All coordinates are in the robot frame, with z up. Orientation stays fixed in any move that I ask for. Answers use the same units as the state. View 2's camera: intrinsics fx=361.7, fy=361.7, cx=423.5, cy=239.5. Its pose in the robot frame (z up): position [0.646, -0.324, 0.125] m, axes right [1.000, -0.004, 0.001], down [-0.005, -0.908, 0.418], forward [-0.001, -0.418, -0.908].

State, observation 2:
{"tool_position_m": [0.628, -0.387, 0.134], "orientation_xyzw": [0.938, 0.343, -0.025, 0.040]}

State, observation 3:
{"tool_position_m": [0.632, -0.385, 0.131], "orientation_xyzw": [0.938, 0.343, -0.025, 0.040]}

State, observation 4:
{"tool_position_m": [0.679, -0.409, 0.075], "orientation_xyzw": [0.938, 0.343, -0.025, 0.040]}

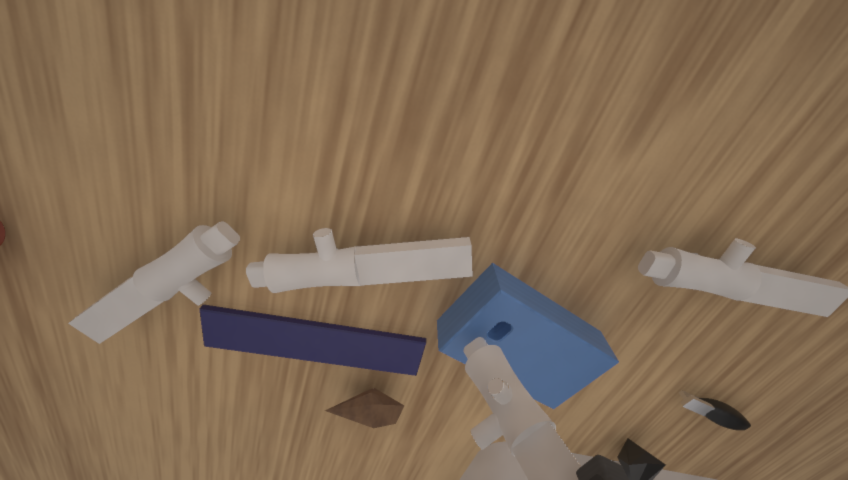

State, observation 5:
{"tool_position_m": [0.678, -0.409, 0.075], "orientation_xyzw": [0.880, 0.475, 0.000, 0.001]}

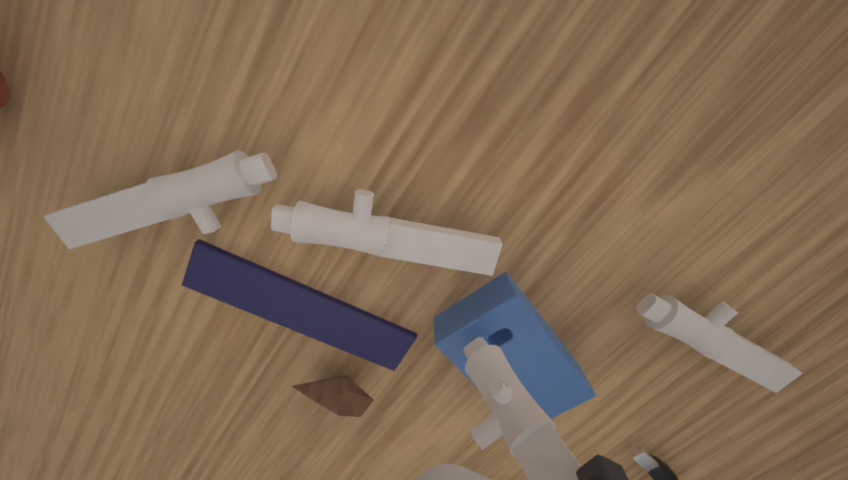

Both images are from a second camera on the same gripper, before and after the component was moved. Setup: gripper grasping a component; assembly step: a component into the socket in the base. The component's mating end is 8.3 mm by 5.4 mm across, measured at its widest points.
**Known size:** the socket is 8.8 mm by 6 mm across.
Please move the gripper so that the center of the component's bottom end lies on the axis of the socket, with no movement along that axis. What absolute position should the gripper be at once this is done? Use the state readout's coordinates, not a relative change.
[0.688, -0.409, 0.075]
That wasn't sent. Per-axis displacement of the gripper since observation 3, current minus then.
[0.046, -0.024, -0.056]
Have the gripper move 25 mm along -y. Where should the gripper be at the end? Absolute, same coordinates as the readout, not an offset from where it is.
[0.678, -0.434, 0.075]
